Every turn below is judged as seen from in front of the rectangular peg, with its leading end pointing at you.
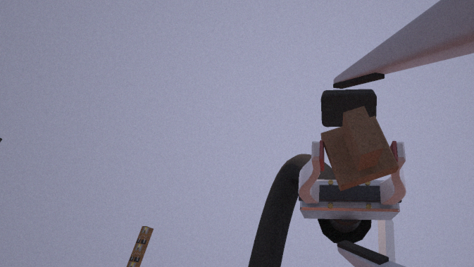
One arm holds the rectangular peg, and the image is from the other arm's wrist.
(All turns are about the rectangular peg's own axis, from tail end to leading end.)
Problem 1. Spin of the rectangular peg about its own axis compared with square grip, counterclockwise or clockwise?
counterclockwise
